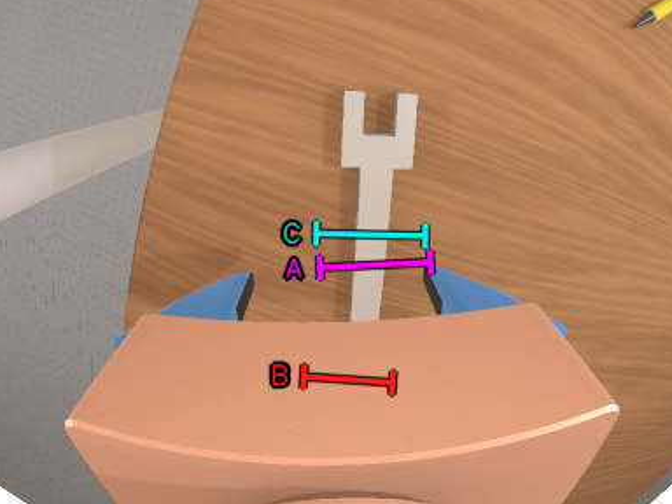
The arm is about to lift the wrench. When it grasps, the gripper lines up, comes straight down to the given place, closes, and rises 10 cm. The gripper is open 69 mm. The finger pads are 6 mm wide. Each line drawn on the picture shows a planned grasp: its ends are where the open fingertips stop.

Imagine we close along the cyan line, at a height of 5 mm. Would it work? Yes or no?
Yes
